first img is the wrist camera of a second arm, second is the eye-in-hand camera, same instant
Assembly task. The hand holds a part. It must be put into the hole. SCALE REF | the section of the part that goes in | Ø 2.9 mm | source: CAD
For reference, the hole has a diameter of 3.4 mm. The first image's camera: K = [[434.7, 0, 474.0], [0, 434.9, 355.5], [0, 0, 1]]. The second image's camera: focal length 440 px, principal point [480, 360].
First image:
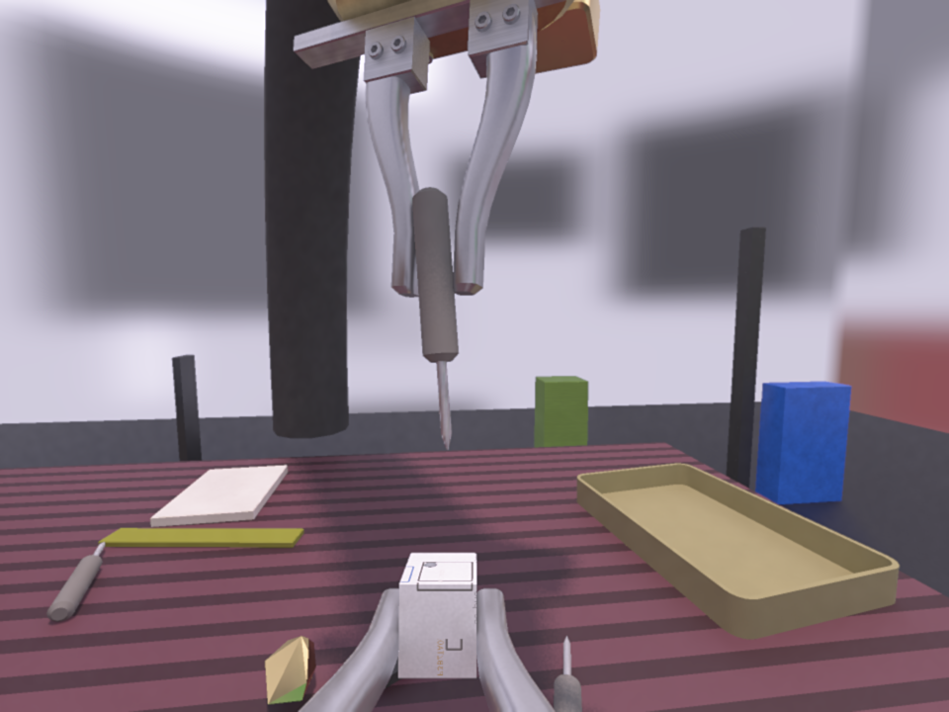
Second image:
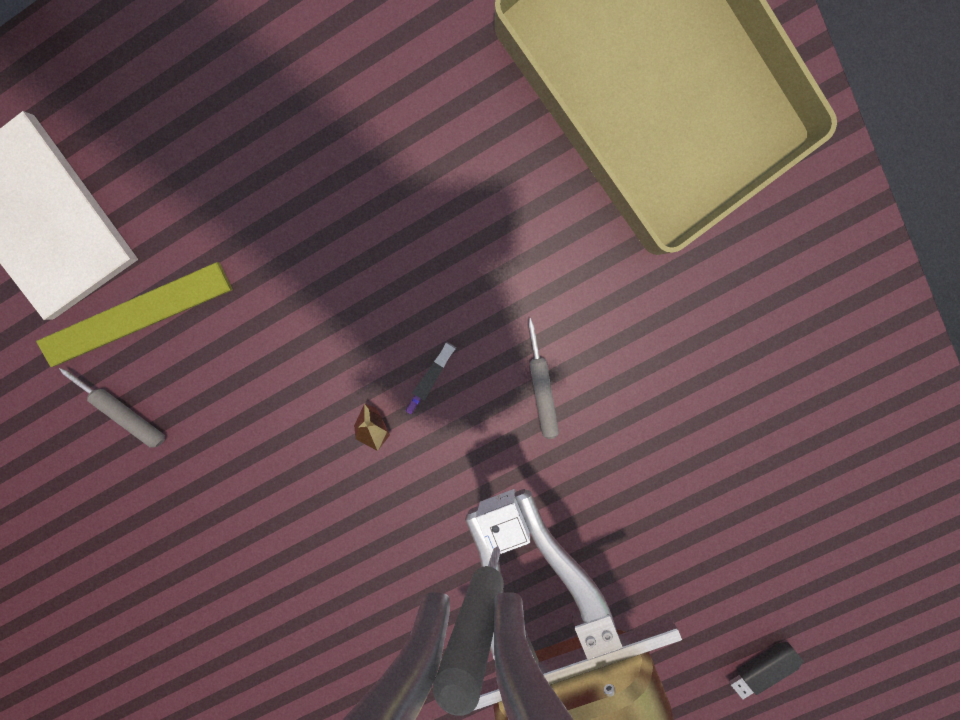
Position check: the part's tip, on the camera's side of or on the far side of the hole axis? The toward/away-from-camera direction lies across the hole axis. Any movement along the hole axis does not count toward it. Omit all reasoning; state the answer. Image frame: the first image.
Far side

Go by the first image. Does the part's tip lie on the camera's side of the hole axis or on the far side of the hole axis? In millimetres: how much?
Far side, 3.5 mm

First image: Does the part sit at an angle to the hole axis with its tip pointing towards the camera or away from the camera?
Towards

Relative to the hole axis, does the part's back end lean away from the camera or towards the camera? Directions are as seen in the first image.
Away
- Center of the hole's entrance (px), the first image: [430, 564]
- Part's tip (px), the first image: [447, 449]
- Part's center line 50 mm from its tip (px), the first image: [434, 270]
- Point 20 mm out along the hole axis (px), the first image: [431, 485]
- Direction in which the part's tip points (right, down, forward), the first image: [0.08, 0.99, -0.09]
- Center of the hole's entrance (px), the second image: [495, 529]
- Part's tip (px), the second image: [497, 546]
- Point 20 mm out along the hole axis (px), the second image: [493, 549]
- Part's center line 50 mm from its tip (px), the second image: [474, 629]
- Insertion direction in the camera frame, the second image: [0.08, -0.01, 1.00]
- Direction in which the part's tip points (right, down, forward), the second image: [0.16, -0.01, 0.99]
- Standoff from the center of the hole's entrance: 28.8 mm
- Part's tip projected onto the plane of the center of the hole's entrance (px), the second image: [500, 517]
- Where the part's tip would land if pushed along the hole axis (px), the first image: [447, 558]
